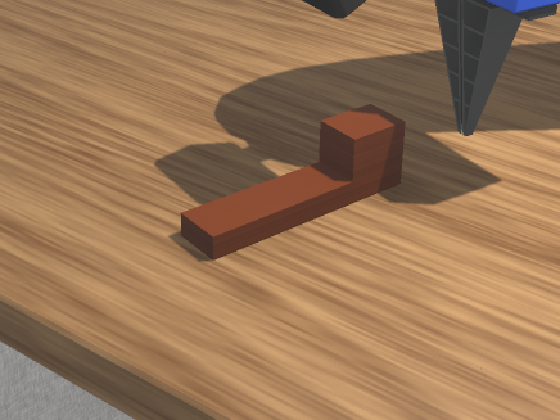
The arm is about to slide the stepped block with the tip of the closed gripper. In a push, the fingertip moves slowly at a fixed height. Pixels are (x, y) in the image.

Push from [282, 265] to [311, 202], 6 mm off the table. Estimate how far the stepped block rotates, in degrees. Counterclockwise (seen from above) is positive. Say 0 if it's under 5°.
-10
